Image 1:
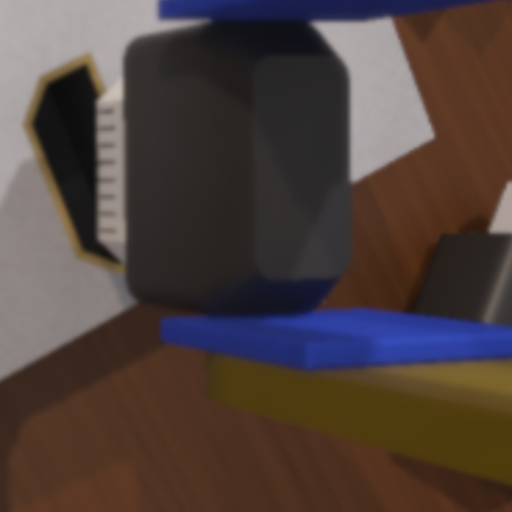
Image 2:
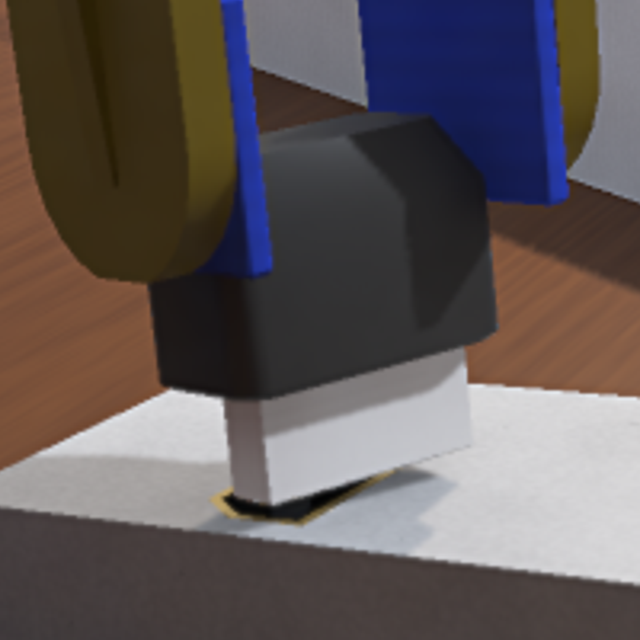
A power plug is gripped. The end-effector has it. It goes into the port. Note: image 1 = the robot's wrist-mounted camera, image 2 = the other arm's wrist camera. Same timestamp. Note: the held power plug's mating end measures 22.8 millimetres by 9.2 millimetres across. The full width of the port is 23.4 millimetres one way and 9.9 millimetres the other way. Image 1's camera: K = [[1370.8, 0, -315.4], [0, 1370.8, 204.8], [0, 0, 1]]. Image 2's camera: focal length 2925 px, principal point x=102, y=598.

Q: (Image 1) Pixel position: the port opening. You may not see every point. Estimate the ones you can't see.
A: x=89, y=170
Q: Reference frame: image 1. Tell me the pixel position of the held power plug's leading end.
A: x=132, y=170
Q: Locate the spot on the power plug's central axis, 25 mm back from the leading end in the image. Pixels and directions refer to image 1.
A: x=269, y=167
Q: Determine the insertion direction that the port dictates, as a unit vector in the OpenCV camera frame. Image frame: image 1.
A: [-0.29, 0.01, 0.96]
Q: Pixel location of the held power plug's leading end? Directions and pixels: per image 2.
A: x=342, y=469
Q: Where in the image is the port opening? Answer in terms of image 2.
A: x=313, y=479
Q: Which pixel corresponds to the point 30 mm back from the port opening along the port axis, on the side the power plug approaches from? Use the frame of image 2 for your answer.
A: x=296, y=149
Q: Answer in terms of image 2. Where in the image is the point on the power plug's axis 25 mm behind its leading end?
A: x=313, y=190
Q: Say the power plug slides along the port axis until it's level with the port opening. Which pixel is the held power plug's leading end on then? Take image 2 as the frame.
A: x=343, y=489
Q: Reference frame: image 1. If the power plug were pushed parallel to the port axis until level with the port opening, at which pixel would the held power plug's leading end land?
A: x=123, y=171
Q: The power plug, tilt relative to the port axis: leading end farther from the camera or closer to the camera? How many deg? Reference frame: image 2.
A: closer, 2°
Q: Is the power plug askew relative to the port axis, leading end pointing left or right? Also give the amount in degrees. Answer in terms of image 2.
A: right, 3°
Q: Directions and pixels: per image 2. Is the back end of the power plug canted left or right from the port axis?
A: left
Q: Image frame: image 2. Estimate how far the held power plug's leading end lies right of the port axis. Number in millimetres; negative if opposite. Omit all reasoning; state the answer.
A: 2.7
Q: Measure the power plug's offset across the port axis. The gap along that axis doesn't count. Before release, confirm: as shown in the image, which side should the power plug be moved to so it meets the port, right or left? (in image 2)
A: Left
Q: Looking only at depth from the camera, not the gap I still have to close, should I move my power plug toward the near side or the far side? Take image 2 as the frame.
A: Toward the far side.
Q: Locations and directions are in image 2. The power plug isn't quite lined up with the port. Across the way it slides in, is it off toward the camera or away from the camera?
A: toward
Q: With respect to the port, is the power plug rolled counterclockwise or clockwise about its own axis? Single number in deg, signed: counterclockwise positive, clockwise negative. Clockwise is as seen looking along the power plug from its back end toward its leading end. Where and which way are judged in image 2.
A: -23
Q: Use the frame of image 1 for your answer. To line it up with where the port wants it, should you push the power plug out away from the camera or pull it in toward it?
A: Pull in
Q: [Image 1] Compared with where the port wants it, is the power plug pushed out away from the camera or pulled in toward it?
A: Pushed out
